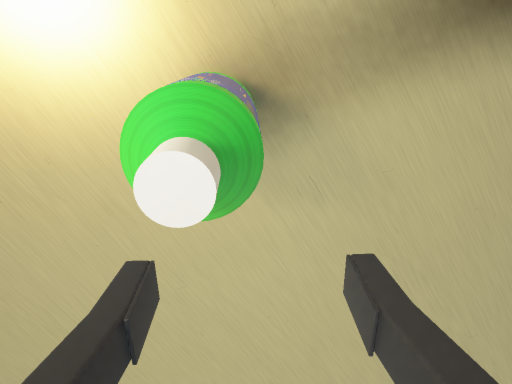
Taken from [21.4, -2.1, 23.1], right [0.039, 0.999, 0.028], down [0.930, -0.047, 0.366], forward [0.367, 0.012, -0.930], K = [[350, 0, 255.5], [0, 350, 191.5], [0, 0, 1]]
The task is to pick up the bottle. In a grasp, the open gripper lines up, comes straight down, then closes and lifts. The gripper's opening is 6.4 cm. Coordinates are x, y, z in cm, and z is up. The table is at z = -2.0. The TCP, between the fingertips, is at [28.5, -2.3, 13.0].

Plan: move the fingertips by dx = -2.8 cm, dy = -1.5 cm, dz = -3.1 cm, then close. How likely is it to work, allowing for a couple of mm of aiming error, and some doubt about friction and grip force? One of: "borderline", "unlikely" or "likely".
likely

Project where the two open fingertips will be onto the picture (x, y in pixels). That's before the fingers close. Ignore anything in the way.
[126, 175] and [288, 171]
